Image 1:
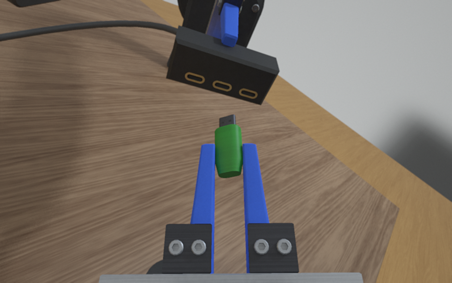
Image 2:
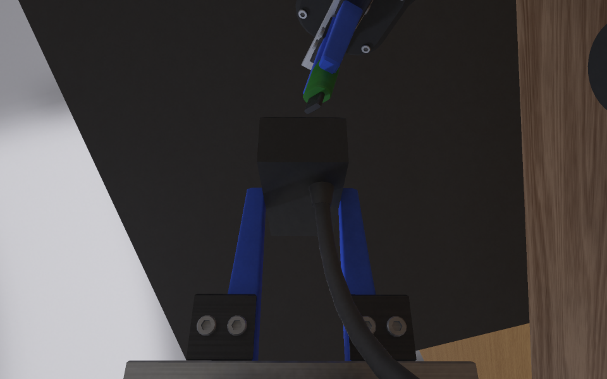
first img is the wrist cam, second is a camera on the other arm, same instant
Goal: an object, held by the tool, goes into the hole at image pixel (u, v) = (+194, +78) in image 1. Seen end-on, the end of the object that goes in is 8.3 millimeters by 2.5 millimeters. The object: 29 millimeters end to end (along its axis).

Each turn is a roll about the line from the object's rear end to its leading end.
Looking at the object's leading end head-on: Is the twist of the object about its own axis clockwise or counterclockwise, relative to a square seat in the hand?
clockwise
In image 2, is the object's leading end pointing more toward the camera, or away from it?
toward
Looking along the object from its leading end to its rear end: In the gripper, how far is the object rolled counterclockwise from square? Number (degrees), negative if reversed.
-23
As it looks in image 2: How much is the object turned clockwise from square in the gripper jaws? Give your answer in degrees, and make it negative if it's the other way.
+23
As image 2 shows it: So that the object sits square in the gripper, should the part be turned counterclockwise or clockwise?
counterclockwise
